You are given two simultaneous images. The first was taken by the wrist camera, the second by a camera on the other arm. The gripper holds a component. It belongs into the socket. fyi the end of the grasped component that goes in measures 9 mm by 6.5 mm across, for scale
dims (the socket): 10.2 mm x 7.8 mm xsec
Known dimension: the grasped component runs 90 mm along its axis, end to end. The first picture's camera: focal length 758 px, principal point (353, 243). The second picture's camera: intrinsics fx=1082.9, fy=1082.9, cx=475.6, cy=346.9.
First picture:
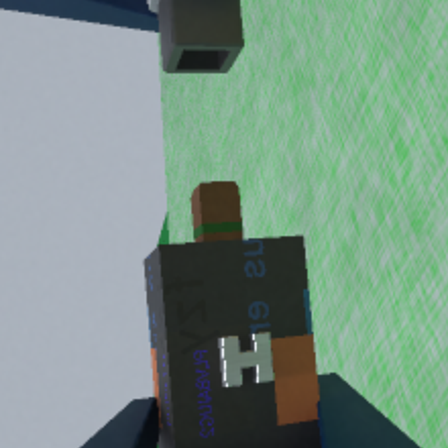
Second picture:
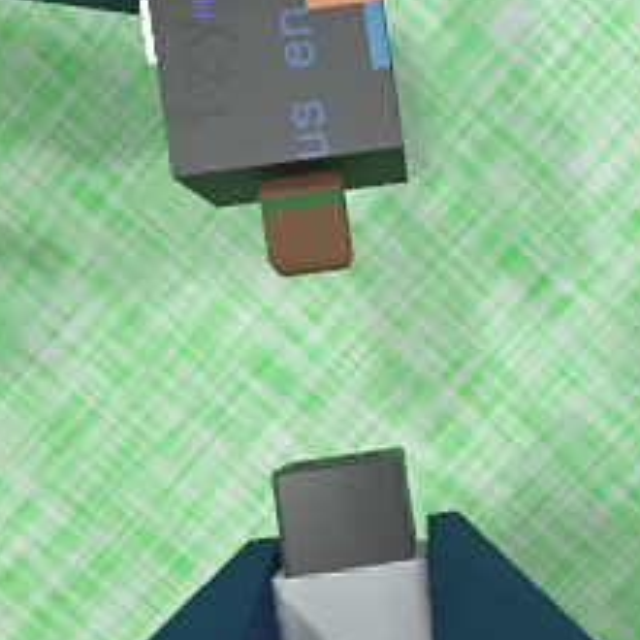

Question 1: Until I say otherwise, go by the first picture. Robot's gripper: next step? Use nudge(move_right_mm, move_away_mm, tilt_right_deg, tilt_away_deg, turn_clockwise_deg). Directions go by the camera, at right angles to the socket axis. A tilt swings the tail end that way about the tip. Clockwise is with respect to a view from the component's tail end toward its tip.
nudge(0.0, 0.0, 0, 0, 0)
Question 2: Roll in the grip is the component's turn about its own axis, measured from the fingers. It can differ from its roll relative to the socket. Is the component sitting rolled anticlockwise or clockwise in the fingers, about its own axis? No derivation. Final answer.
Clockwise
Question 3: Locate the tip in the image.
(213, 185)
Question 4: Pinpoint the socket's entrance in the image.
(202, 60)
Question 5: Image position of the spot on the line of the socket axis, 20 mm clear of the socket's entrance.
(212, 176)
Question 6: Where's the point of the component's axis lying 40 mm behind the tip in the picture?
(234, 427)
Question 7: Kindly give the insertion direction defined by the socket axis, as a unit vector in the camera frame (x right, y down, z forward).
[-0.10, -0.99, 0.08]
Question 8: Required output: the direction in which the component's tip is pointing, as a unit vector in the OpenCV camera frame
[-0.10, -0.99, 0.08]
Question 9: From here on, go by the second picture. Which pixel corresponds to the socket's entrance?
(339, 458)
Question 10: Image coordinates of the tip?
(313, 271)
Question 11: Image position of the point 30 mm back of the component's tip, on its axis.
(277, 11)
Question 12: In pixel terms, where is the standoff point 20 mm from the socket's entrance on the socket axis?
(315, 284)
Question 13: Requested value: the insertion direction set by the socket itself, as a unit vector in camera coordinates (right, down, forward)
[0.14, 0.99, -0.01]
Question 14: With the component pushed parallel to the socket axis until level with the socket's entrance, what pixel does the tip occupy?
(339, 458)
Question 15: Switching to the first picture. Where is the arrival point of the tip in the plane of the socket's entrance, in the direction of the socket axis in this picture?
(202, 60)
